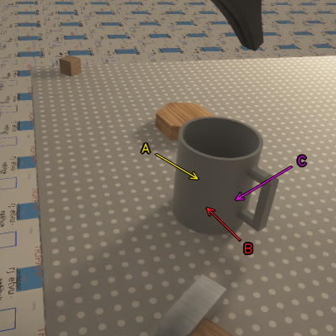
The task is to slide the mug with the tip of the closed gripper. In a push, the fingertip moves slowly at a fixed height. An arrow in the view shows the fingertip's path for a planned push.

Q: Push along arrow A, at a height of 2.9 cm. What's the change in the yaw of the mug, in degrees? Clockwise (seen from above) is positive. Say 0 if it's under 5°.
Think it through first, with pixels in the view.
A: The push goes from [156, 154] to [197, 178].
In the view, it goes mostly right.
The center of mass is at [217, 183]. Projected to the push's height, it's at [216, 190].
The push's line passes through the center of mass.
Pushing right, through the center of mass, slides it with almost no turn.
Answer: 0
